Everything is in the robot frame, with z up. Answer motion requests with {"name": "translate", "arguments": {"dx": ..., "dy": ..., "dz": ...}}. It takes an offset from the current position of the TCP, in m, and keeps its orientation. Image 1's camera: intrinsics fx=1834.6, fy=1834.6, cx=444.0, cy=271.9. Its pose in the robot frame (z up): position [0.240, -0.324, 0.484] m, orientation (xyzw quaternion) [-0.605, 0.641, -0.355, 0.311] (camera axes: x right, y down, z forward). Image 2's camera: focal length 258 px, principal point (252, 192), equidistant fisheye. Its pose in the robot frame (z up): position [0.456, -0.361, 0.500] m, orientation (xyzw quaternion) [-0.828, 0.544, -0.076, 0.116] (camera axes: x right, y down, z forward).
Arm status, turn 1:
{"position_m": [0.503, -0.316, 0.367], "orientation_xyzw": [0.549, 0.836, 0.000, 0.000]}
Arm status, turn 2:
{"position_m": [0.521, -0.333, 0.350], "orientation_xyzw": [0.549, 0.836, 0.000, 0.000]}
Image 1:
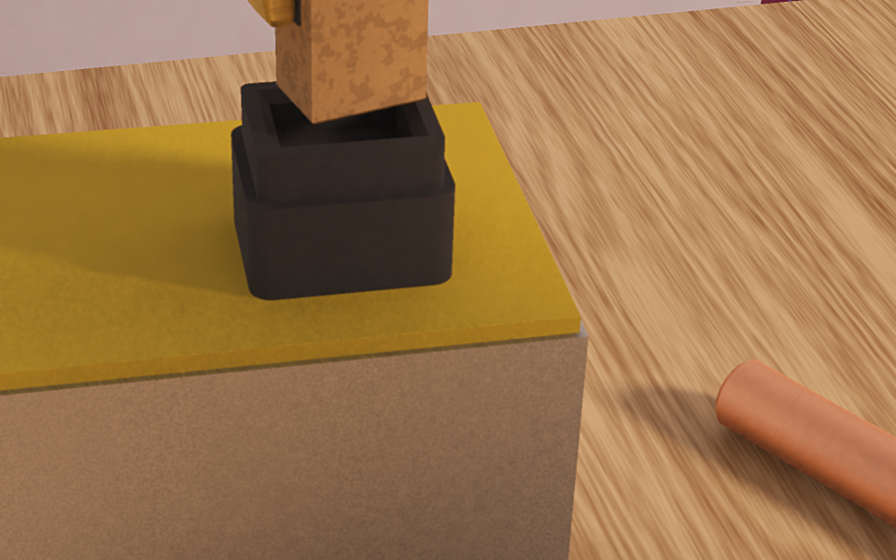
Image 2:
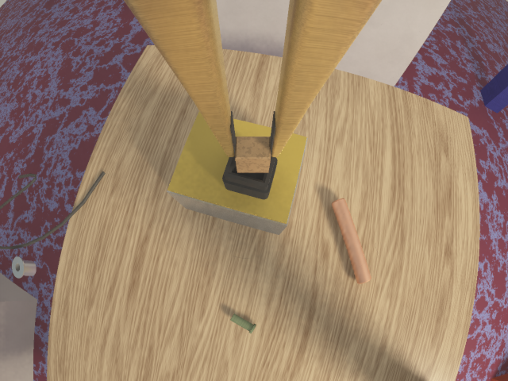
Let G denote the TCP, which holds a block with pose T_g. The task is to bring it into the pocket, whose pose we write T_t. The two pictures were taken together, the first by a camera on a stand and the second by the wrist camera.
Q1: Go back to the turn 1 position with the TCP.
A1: {"name": "translate", "arguments": {"dx": -0.018, "dy": 0.017, "dz": 0.017}}
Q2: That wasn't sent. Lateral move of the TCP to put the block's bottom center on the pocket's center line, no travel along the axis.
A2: {"name": "translate", "arguments": {"dx": -0.001, "dy": 0.002, "dz": 0.000}}
